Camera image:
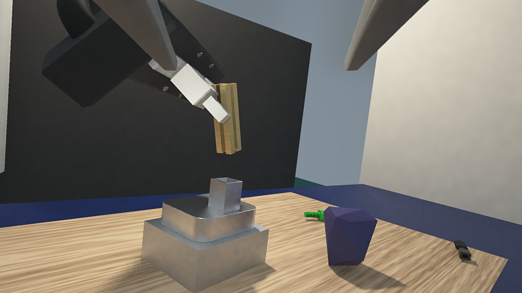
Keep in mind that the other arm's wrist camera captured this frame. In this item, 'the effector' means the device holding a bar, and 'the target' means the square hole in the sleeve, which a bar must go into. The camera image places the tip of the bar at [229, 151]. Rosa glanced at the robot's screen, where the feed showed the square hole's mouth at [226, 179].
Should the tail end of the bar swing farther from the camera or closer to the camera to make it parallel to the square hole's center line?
farther
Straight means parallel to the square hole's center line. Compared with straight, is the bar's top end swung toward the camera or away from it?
The top end is swung toward the camera.
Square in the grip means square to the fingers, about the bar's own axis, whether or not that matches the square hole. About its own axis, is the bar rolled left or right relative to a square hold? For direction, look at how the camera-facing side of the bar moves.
left
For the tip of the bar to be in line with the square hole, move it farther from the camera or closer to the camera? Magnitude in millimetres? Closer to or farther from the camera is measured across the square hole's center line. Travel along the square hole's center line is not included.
Hard to tell from this view: probably between 6.0 mm closer and 13.0 mm farther. A closer look or another angle would help.
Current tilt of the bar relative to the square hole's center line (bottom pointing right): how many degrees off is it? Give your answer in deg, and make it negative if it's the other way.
11
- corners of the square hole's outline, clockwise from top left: [213, 178], [227, 177], [239, 181], [226, 182]
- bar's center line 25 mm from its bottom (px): [226, 122]
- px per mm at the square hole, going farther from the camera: 0.2
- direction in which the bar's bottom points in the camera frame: [0.05, 0.96, 0.27]
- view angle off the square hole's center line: 79 deg
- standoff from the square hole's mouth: 25.3 mm
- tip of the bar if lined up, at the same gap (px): [230, 150]
